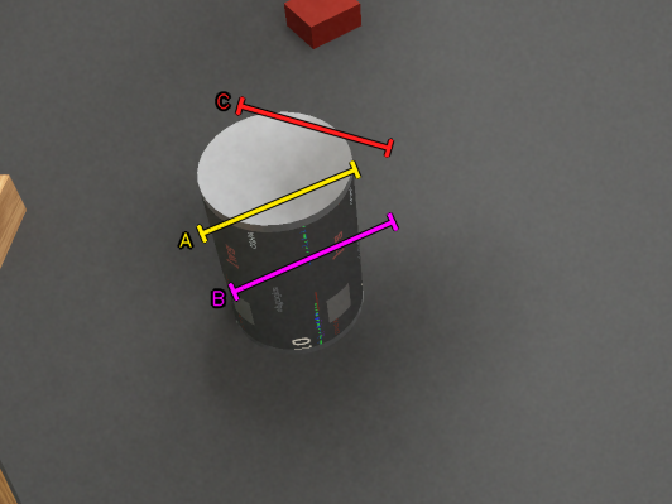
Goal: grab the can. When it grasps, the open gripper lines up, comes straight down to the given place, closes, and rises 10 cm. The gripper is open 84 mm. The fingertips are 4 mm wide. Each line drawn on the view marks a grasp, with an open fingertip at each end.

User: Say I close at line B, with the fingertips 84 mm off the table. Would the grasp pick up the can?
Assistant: No
